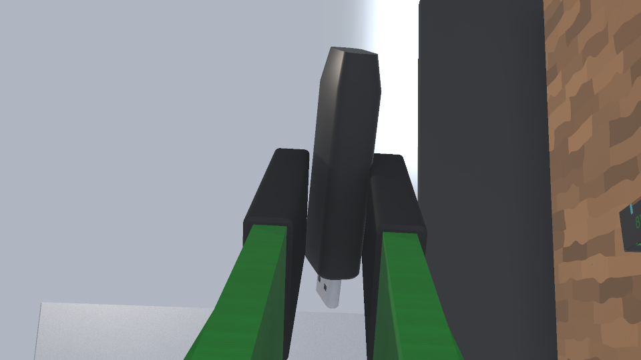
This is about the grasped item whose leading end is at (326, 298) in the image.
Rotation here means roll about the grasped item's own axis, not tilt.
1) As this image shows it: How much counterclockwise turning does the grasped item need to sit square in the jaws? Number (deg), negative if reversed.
-20

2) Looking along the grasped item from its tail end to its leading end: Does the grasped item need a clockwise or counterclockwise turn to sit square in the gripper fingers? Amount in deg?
Clockwise, 20°

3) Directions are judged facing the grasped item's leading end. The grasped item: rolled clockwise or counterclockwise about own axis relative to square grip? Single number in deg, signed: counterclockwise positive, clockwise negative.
-20

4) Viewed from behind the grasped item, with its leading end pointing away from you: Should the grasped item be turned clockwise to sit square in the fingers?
Yes
